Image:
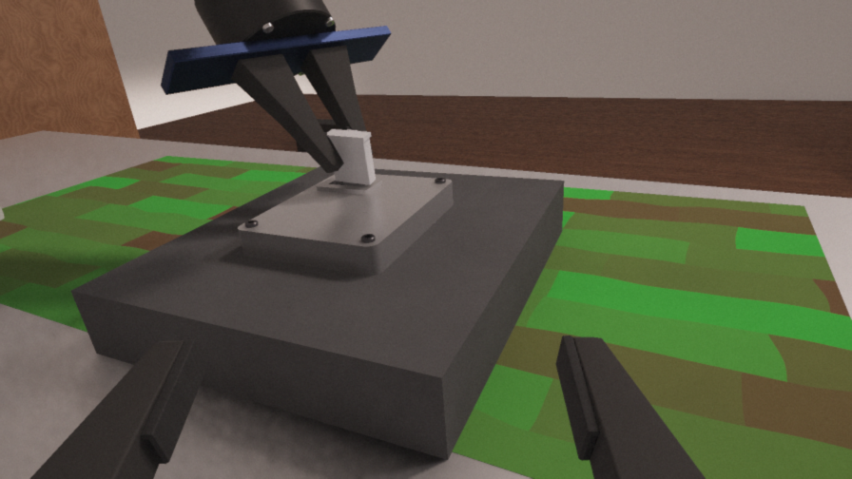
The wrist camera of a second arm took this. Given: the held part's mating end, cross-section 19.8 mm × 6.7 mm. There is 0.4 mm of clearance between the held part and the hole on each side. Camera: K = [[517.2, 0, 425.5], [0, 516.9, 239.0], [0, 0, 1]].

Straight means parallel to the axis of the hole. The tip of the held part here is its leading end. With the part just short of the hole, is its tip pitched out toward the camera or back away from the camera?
Back away from the camera
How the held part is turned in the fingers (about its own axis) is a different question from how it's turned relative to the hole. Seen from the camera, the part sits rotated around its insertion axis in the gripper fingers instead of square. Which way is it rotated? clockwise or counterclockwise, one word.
counterclockwise
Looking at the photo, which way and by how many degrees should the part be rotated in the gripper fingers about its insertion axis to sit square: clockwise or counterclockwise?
clockwise, 20°
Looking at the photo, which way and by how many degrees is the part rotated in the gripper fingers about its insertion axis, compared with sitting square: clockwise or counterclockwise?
counterclockwise, 20°
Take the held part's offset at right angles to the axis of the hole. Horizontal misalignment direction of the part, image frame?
right
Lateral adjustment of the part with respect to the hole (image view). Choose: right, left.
Left
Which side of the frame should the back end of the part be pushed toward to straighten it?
Right
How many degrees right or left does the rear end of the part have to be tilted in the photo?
2° right.
